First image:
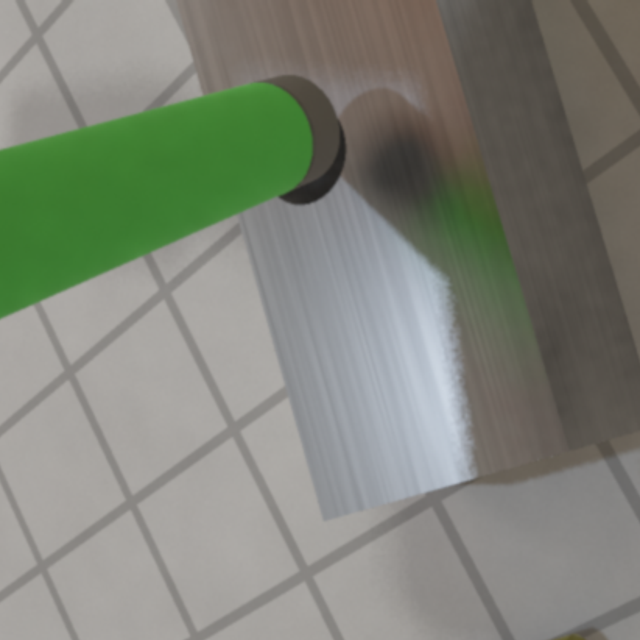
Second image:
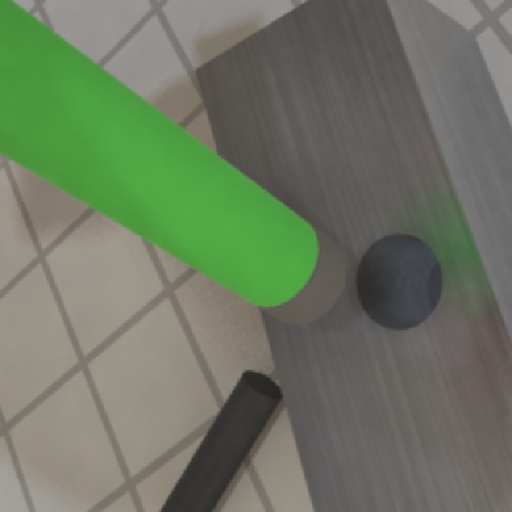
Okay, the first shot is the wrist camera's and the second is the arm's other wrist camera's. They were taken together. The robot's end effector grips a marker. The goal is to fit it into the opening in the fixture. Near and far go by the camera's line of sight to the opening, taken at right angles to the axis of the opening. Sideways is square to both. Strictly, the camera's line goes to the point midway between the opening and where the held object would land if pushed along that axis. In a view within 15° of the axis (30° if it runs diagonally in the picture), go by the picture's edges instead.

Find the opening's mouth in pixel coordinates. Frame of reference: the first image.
[302, 152]
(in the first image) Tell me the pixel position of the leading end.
[295, 128]
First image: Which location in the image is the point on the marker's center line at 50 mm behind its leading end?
[84, 203]
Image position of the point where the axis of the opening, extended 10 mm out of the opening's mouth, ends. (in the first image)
[268, 144]
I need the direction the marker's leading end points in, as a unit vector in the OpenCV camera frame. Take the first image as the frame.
[0.44, -0.41, 0.80]
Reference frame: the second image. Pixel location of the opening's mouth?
[398, 281]
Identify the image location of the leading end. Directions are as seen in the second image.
[309, 282]
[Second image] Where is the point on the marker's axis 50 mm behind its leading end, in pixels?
[100, 142]
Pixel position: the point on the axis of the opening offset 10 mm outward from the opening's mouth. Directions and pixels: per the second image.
[371, 278]
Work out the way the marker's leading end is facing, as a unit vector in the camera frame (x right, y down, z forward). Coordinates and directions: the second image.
[0.55, 0.46, 0.70]
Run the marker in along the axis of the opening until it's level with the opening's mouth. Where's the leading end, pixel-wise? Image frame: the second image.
[354, 286]
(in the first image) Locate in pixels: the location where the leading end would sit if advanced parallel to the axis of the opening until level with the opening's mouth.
[348, 144]
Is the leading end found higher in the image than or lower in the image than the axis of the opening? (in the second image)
lower
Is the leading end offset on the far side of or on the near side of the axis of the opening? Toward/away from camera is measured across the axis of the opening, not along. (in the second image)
far side
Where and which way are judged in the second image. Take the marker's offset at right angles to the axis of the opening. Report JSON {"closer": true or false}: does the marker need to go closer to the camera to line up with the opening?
{"closer": true}
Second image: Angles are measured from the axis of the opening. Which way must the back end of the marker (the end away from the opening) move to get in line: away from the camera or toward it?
Toward it
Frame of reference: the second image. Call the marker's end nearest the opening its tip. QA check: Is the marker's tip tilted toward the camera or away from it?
The tip is tilted 5.3° toward the camera.
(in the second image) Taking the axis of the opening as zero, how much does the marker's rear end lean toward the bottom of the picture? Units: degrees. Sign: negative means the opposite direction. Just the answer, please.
-18.0
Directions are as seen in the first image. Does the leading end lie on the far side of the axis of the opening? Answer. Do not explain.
no
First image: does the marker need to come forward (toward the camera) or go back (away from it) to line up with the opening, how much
back, 8.4 mm
